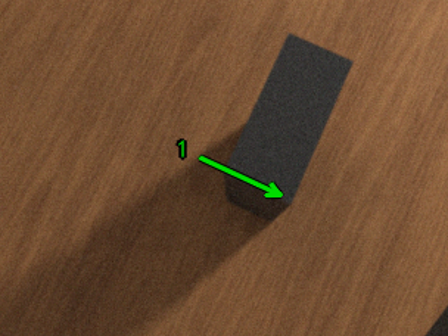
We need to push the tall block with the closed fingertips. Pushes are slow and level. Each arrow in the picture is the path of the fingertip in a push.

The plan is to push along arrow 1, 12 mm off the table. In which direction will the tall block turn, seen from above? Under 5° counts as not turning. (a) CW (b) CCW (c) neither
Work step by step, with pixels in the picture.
The push goes from (201, 158) to (279, 194).
In the picture, it goes mostly right.
The center of mass is at (278, 143). Projected to the push's height, it's at (272, 159).
The push's line passes below the center of mass.
Pushing right, below the center of mass, turns it counterclockwise.
Answer: b
